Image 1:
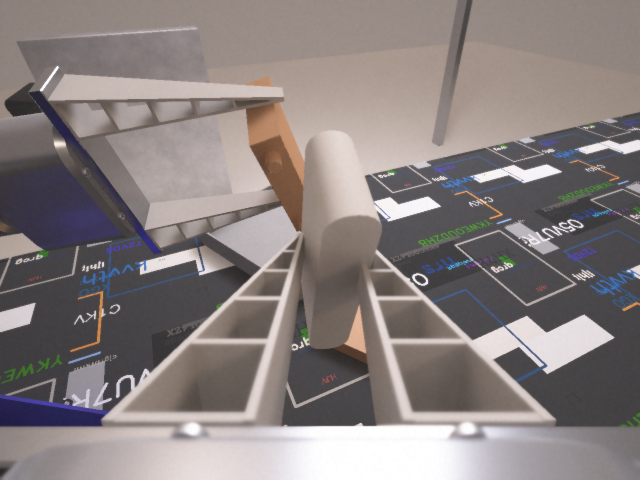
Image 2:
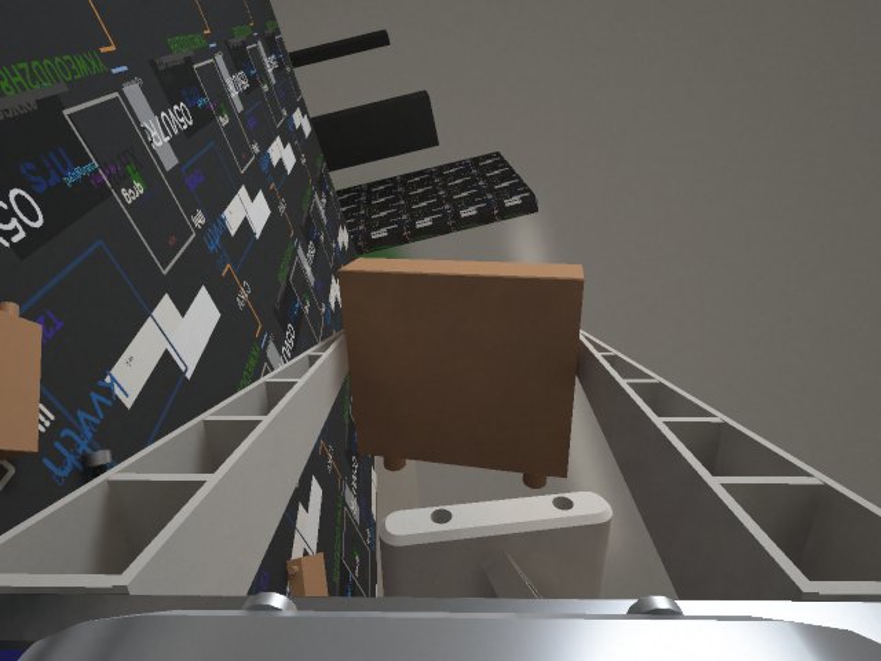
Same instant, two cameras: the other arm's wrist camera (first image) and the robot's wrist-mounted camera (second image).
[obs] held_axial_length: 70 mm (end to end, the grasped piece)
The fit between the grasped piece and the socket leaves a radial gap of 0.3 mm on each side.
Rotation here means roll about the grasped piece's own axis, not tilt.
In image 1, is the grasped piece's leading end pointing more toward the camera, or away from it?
toward

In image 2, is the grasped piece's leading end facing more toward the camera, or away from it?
away

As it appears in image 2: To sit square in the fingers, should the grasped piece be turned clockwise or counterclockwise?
counterclockwise

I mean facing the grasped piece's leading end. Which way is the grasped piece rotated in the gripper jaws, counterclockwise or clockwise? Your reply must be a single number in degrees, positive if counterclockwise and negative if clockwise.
+11.3

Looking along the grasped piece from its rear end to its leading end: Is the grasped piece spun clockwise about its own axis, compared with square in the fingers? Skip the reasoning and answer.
yes
